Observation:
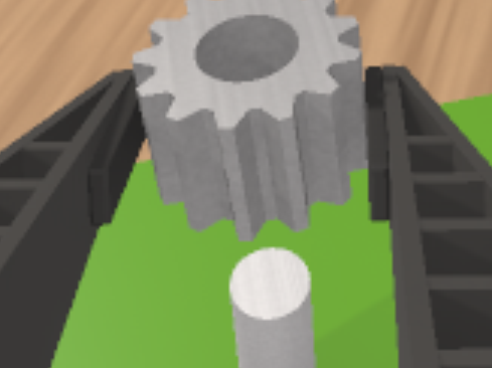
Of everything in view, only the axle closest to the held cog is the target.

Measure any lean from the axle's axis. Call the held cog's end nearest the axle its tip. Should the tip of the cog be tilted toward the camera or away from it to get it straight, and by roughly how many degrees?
Away from the camera, 5°

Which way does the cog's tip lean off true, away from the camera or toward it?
Toward

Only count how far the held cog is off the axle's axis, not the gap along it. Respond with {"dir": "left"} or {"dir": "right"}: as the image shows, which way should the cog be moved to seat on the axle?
{"dir": "left"}

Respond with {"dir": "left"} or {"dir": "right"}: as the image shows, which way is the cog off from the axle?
{"dir": "right"}

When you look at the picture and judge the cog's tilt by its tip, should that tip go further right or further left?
The tip should go further left.

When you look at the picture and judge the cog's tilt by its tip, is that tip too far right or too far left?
The tip is too far right.
